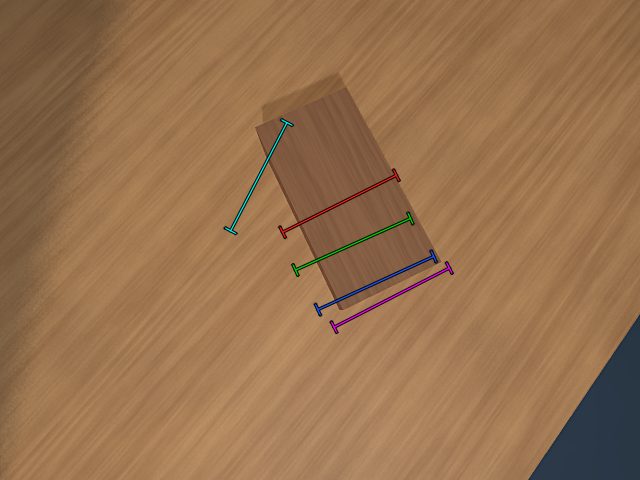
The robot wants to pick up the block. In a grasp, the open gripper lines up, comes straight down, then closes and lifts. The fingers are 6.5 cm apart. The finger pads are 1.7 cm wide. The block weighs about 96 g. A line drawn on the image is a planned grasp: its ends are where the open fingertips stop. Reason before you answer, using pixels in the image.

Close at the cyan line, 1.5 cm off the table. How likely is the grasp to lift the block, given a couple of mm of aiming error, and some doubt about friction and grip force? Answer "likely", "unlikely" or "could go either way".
Open fingertips: (230, 230) and (286, 122)
Way in: a finger hits the block at (301, 107).
Answer: unlikely
